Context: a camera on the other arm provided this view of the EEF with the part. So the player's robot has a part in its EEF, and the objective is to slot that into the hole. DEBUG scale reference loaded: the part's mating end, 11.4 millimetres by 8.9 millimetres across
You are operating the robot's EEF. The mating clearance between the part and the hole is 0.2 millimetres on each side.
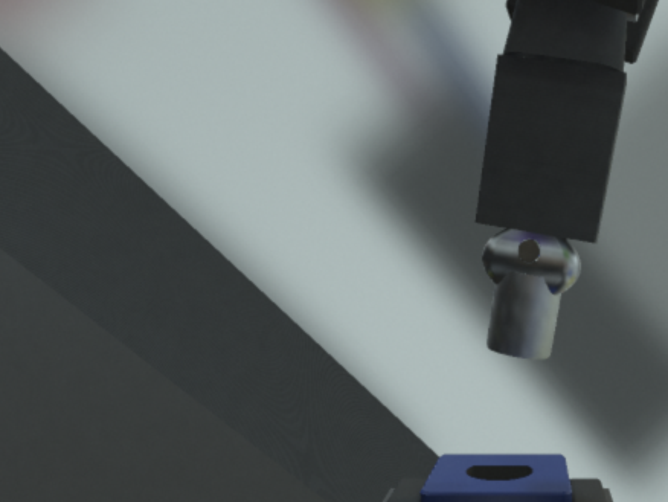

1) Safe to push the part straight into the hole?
Not yet. Swing the part's tail end 9 deg to the left and 5 deg further from the camera, pivoting on its leading end. Roll it 8 deg anticlockwise, as seen from its tail end. Move the part 3 mm to the left and 5 mm nearer to the camera. Then guide it straight in.
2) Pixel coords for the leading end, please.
[518, 351]
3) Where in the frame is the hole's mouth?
[499, 470]
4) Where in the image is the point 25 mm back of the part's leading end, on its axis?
[541, 202]
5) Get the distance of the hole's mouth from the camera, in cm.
11.0 cm
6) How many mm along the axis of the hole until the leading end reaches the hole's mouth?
20 mm
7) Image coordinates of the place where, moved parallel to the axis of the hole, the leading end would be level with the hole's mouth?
[518, 463]
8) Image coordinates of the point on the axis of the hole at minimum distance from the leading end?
[498, 354]
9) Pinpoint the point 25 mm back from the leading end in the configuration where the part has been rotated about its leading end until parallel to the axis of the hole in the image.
[517, 201]
